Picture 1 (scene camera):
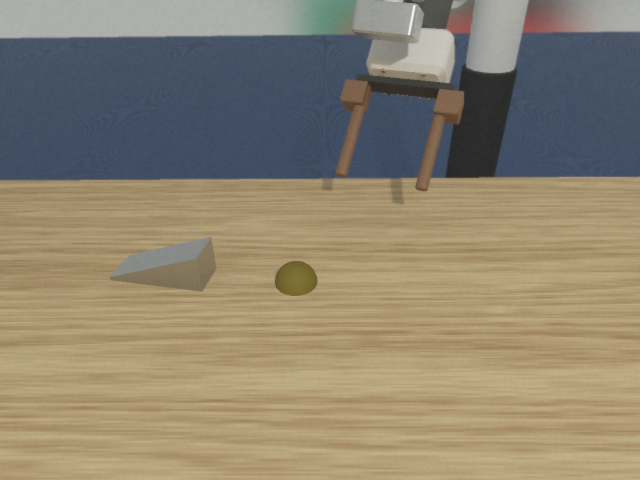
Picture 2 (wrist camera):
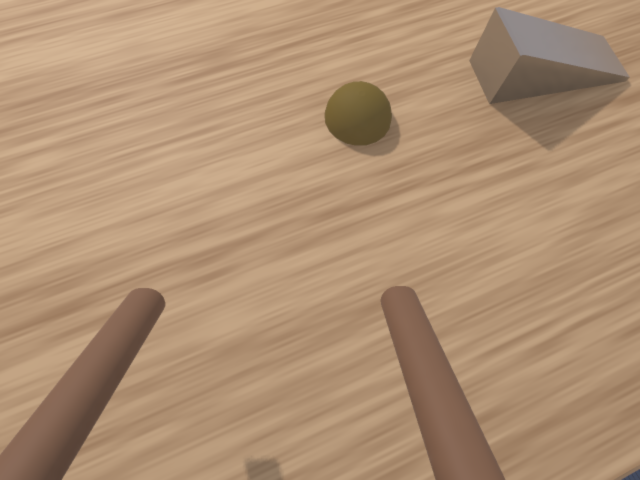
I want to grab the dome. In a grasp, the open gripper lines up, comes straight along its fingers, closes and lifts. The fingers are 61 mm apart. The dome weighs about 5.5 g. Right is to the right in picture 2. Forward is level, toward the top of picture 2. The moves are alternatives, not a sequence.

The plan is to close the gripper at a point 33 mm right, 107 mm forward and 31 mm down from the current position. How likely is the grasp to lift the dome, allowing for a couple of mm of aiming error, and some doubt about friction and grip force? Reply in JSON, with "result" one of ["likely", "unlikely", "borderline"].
{"result": "unlikely"}

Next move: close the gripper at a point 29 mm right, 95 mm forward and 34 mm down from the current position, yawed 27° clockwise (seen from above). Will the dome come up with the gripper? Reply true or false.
false

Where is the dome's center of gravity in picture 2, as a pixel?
[359, 108]
